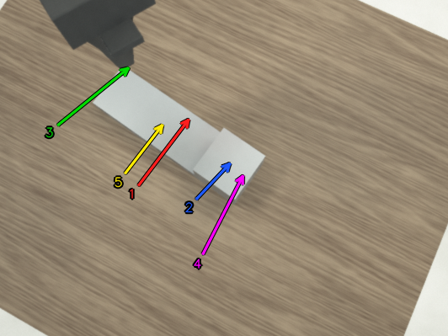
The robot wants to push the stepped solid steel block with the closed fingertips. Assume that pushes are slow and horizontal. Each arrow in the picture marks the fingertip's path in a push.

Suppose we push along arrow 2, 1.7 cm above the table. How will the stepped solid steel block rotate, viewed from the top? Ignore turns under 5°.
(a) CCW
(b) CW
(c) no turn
a
